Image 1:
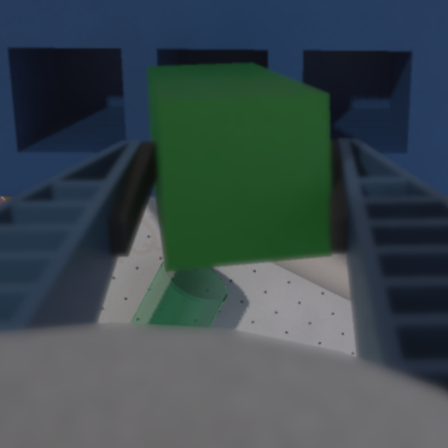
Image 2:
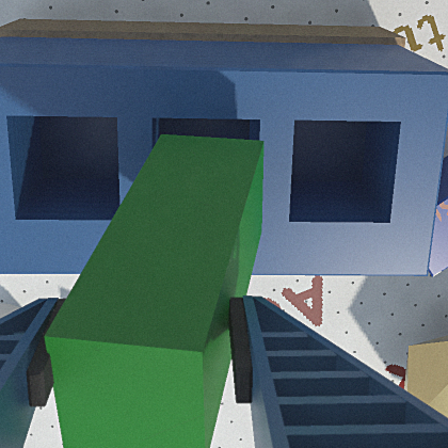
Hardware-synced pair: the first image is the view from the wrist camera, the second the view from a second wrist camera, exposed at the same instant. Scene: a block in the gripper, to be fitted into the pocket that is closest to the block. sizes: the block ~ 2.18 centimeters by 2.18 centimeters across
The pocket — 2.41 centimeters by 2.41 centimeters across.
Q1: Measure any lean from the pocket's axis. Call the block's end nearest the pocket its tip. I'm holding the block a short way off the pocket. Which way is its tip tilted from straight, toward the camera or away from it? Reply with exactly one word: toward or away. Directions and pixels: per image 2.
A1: toward

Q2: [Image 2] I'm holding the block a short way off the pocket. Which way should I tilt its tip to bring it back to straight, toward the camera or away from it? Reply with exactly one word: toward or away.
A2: away

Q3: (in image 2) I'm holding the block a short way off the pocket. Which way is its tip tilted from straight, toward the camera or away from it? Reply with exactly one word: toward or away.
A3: toward

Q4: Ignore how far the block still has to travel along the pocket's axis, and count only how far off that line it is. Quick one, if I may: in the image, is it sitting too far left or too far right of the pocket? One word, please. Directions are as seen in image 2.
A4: right

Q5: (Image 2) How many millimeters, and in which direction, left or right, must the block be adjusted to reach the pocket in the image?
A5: 1.5 mm, left

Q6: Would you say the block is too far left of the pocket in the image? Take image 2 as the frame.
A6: No

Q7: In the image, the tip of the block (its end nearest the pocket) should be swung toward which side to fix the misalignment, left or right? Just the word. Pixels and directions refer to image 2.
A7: left

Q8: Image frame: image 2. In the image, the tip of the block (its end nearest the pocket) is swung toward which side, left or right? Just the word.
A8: right
